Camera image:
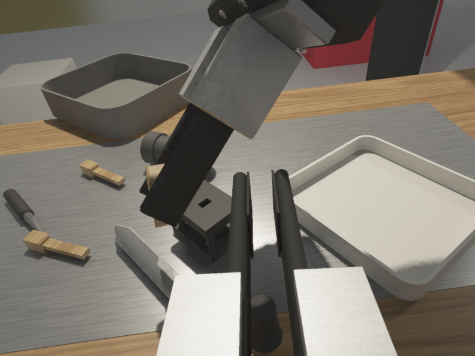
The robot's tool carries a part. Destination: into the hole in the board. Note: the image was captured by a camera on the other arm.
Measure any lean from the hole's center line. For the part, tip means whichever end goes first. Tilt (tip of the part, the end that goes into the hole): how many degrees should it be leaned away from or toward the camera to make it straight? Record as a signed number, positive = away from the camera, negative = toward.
-18°

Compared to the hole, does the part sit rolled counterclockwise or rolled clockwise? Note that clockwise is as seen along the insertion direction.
Clockwise

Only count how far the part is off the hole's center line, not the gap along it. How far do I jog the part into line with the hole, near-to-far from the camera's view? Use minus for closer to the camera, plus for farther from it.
+16 mm

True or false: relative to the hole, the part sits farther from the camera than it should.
False

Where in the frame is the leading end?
[160, 223]

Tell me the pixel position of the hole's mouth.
[204, 203]

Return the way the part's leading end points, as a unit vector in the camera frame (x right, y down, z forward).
[-0.16, 0.59, 0.79]

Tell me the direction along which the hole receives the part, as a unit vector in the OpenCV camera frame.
[0.08, 0.78, 0.62]

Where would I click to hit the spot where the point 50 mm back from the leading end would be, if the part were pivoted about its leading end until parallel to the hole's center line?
[138, 155]

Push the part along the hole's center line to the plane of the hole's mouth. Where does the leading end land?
[163, 231]
